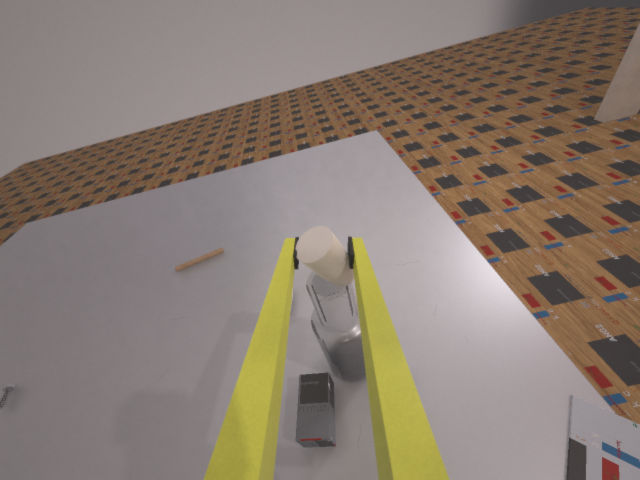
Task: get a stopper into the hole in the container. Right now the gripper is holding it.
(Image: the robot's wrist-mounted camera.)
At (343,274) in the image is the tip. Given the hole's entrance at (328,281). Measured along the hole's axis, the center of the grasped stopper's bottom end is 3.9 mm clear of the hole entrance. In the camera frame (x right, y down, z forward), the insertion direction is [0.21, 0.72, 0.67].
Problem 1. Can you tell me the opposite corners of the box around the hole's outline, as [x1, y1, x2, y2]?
[311, 267, 345, 296]
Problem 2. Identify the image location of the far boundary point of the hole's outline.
(325,268)
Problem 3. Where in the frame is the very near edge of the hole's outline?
(331,295)
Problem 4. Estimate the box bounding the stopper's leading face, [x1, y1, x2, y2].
[332, 262, 356, 286]
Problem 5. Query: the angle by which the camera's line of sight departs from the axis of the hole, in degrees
39 degrees
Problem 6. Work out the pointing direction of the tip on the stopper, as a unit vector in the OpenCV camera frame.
[0.49, 0.53, 0.69]
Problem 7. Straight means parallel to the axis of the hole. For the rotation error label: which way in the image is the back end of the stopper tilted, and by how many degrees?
Left, 19°
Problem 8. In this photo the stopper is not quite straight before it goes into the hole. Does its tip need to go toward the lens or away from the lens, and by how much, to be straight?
Toward the lens, 6°
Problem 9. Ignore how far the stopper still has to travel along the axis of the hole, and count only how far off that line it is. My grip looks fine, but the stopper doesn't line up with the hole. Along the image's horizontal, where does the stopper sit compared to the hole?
To the right of it.
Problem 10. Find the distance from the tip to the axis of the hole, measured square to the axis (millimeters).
10.7 mm
